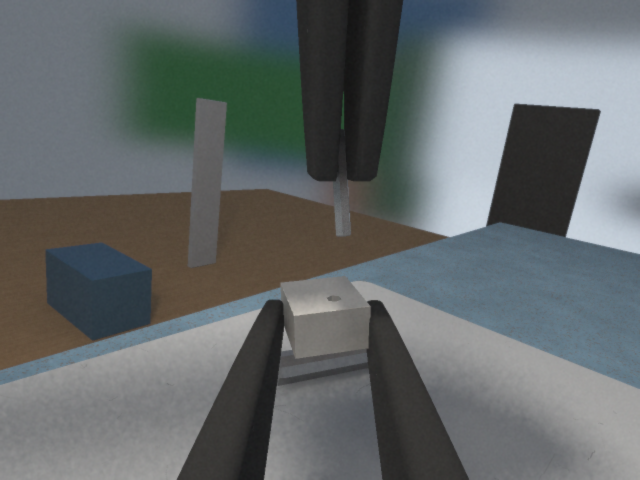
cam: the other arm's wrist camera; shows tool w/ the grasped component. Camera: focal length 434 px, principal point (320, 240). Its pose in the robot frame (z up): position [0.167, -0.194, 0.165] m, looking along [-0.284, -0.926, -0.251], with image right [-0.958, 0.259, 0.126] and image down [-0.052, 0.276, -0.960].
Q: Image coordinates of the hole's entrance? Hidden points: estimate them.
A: (334, 298)

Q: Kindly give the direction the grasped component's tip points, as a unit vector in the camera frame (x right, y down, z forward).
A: [0.07, 0.99, 0.12]

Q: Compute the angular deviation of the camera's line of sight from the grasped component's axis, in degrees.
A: 84 deg

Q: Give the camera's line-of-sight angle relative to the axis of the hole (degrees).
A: 66 deg

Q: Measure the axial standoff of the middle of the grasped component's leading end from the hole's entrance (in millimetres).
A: 26 mm

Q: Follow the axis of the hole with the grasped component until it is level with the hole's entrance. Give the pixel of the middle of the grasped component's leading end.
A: (343, 311)

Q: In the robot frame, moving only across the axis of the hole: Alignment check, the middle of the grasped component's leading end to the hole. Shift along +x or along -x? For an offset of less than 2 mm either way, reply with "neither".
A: neither

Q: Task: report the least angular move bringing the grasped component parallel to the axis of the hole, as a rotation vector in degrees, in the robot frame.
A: [-10, 0, 2]

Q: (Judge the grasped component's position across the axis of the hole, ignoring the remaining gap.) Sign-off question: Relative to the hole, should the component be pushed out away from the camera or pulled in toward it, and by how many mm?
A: Out away from the camera, 10 mm

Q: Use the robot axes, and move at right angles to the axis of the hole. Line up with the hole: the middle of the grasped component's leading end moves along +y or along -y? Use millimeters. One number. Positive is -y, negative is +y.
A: +11

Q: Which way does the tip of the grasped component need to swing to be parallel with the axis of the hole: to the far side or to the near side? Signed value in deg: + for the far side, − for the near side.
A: +10

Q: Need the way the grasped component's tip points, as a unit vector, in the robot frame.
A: [-0.15, 0.18, -0.97]

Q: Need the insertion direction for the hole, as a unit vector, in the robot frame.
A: [-0.14, 0.00, -0.99]

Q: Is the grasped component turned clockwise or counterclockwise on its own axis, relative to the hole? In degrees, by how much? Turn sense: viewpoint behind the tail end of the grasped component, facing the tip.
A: Can't tell exactly from this view: somewhere between 27 deg clockwise and 2 deg counterclockwise. I'd look again from closer, or from another side.

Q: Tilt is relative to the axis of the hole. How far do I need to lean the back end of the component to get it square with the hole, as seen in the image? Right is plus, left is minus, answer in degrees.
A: 3°
